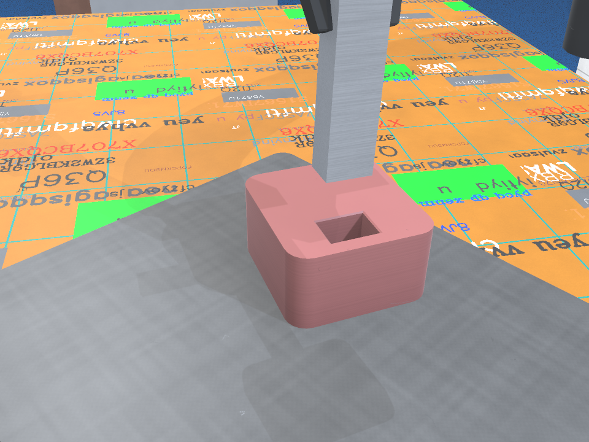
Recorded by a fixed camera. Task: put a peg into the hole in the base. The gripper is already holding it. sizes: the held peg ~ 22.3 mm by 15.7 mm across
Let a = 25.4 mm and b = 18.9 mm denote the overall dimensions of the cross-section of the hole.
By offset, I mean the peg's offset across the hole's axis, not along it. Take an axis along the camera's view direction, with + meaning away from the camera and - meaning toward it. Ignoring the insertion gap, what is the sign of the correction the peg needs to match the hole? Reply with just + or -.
+
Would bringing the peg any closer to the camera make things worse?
Yes
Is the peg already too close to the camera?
Yes
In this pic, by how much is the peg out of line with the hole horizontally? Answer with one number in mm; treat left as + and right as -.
+4.2 mm
